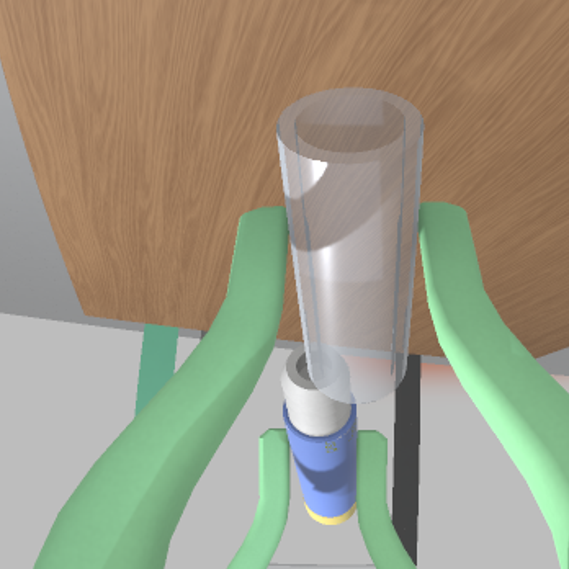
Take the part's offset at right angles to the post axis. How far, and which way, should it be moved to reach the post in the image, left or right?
9 mm left

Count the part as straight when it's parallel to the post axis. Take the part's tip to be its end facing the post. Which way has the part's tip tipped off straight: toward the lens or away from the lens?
Toward the lens, by 4°.

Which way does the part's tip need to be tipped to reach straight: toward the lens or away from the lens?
Away from the lens, by 4°.

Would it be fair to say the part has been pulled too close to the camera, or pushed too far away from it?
pulled

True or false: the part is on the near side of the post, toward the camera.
True
